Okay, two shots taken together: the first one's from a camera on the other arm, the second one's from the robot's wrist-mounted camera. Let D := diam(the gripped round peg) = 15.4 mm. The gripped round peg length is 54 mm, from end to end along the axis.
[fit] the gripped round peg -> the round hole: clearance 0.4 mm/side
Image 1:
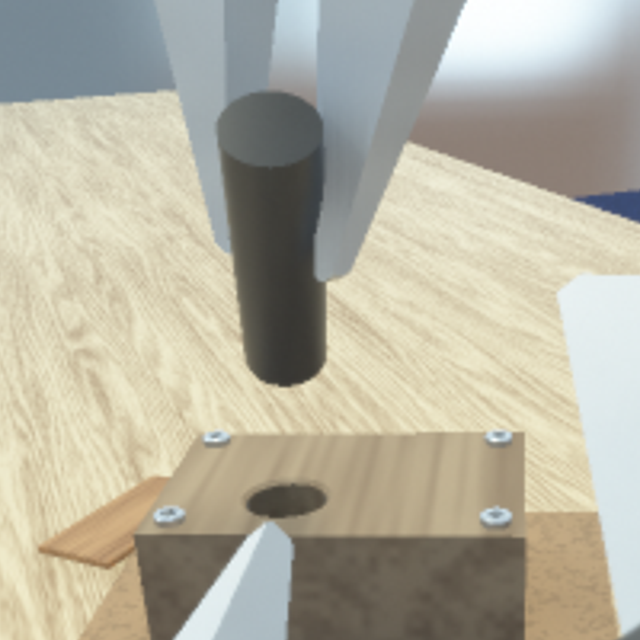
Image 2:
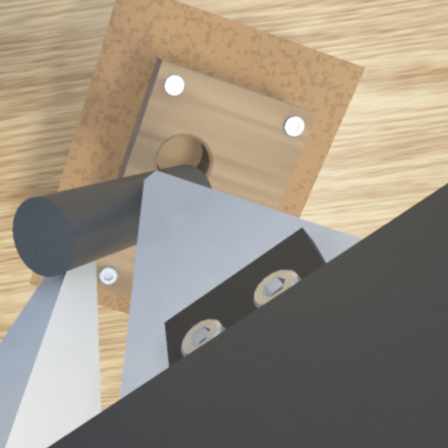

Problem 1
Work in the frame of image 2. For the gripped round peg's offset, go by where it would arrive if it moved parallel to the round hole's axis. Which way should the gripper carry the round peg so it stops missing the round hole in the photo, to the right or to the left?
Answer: It should carry it to the right.
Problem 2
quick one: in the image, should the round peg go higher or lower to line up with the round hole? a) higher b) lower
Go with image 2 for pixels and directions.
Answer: a
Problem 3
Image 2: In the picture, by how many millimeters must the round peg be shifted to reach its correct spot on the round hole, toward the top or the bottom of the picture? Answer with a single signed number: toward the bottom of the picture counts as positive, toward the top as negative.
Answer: -2.2 mm
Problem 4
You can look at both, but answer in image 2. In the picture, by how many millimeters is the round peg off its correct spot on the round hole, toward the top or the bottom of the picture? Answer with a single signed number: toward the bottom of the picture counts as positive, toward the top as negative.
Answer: +2.2 mm
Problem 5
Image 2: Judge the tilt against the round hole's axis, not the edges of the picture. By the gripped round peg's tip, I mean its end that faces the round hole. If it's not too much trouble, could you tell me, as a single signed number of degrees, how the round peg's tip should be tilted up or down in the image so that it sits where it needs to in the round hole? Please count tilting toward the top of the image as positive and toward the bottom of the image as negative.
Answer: +3°
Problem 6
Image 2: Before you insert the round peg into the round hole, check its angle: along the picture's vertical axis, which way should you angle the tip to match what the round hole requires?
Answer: Up
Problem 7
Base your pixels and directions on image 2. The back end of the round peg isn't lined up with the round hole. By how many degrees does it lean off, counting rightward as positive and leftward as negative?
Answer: -35°
